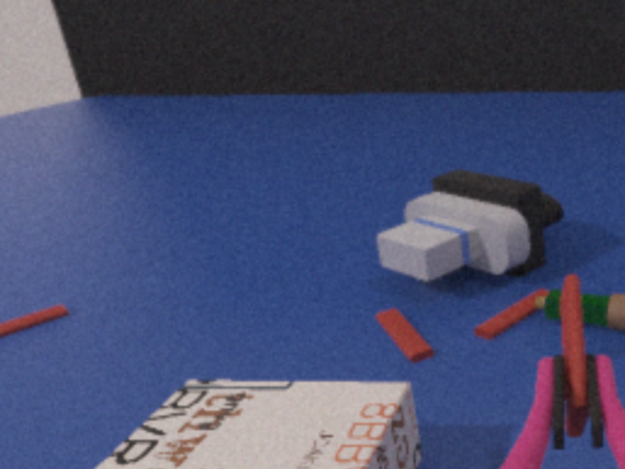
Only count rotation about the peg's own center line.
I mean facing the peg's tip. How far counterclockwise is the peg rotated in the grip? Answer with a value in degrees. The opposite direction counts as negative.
13.1
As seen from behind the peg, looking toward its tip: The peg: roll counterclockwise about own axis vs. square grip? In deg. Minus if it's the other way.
-13.1
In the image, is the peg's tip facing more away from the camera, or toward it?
Away
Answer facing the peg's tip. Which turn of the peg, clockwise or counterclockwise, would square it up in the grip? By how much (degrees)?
Clockwise, 13.1°
